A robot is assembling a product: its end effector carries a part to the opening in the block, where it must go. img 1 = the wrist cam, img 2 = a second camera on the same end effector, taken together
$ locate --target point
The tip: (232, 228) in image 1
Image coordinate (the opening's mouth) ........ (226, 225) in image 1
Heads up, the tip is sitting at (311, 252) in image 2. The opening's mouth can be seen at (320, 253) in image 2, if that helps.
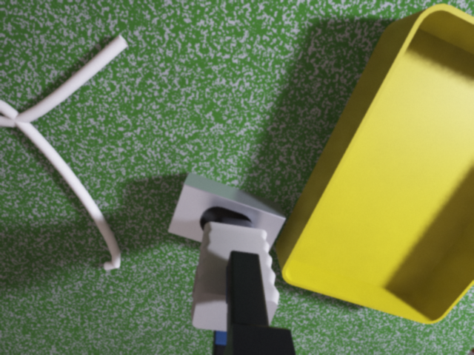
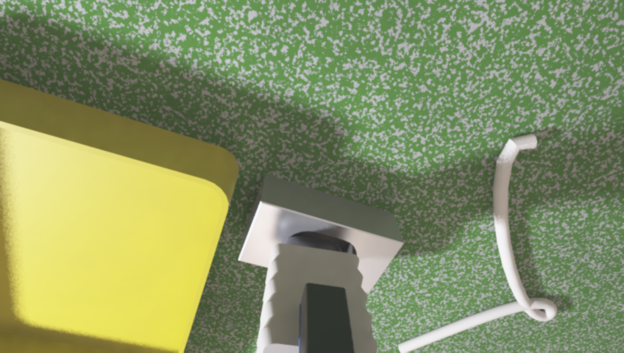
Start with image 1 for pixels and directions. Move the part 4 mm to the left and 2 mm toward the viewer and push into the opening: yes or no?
No. Swing the part's rear end 6° toward the viewer, pivoting on its tip. Twist it 10° clockwise, as seen from its rear end. Then make that move, and slide it straight in.
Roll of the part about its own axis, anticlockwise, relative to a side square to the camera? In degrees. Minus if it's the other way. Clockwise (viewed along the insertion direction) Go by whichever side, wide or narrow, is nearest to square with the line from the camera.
-12
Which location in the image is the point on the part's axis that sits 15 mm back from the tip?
(233, 244)
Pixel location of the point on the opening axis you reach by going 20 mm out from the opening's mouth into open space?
(225, 243)
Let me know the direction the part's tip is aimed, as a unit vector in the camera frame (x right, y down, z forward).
[-0.02, -0.44, 0.90]
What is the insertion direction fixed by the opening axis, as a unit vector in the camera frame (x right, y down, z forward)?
[-0.01, -0.34, 0.94]
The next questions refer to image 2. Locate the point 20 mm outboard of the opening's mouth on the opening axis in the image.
(322, 287)
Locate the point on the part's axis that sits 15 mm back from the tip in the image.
(311, 274)
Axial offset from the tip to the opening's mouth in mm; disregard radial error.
1 mm
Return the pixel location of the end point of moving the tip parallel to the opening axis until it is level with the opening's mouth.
(311, 250)
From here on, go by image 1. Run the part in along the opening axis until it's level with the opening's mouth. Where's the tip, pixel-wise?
(232, 227)
